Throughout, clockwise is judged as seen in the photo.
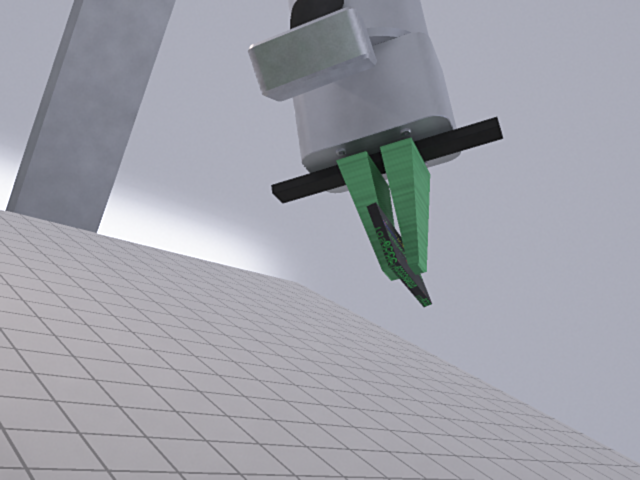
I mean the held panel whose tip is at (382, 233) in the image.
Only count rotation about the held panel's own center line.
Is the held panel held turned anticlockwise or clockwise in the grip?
Anticlockwise
